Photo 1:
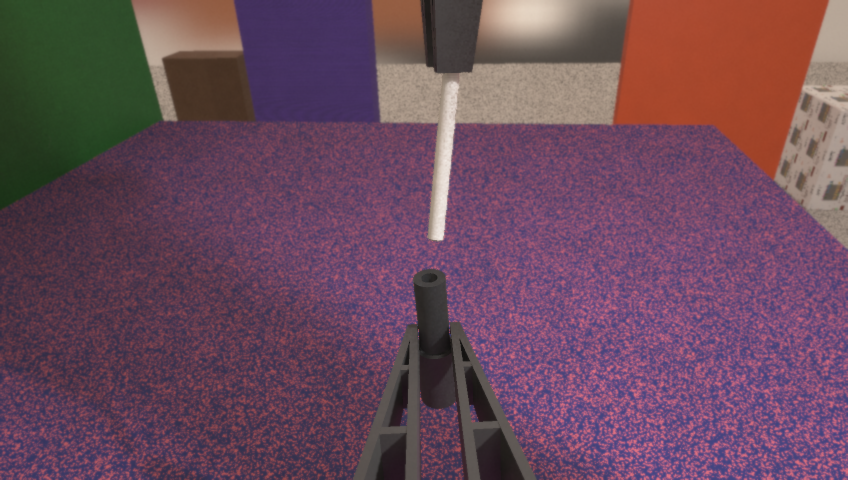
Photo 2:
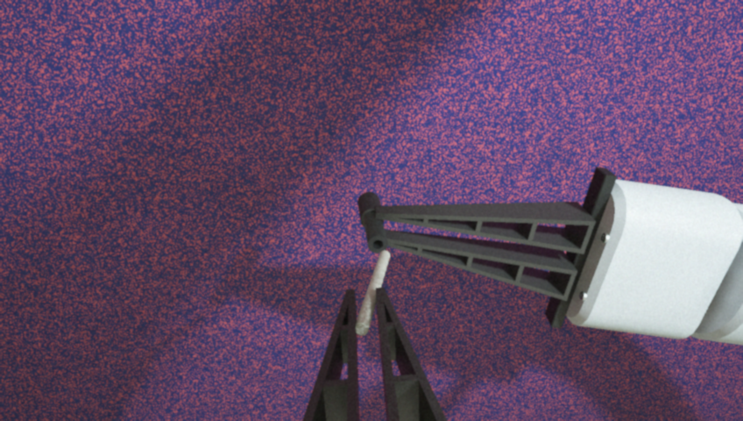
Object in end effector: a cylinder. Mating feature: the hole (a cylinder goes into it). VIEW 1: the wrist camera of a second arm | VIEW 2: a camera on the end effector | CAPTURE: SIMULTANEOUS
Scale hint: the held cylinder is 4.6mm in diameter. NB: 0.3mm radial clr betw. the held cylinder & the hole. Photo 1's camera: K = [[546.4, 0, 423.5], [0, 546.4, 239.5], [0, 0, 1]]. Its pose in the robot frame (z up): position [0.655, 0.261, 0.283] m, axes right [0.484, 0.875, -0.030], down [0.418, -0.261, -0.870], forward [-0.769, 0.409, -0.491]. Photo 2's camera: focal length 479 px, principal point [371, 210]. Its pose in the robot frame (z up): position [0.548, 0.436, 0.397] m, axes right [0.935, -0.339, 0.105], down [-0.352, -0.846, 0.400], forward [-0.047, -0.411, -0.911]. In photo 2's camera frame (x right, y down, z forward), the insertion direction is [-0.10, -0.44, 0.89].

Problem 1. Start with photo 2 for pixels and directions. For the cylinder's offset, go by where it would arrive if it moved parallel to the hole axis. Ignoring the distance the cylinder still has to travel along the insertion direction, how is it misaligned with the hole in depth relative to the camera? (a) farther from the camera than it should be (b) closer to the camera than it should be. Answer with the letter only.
b
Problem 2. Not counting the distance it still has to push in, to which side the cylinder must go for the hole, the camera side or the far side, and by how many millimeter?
To the far side, 2 mm.
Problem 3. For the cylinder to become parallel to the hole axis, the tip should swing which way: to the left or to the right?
left
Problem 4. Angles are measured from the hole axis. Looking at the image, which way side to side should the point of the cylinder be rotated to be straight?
Left
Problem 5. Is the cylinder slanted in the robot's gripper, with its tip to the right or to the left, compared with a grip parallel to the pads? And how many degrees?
right, 10.0°
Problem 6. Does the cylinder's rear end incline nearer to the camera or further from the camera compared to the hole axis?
nearer
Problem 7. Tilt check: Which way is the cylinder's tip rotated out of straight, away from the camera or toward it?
The tip is rotated 14.3° away from the camera.
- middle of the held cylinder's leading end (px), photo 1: [435, 239]
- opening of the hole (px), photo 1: [429, 277]
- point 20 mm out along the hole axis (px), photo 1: [424, 218]
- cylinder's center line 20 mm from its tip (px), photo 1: [441, 169]
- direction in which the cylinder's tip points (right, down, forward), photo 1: [-0.09, 0.97, 0.25]
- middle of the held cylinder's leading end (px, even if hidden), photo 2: [385, 254]
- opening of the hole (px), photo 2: [377, 244]
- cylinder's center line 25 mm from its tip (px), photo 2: [378, 275]
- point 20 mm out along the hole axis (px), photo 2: [382, 267]
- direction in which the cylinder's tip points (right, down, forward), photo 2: [0.14, -0.25, 0.96]
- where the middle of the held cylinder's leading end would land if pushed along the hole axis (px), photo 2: [381, 239]
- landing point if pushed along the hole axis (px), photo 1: [438, 279]
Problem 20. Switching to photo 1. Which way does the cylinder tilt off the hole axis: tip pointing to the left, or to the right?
left
